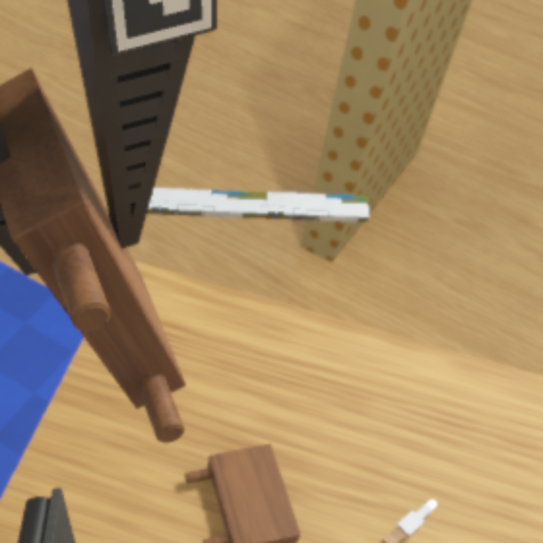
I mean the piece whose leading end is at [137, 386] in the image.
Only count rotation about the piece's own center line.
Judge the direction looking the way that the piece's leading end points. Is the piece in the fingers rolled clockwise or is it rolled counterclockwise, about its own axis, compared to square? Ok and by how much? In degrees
14.6° clockwise
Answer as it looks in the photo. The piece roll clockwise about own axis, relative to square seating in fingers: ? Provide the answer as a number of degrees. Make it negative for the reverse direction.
-14.6
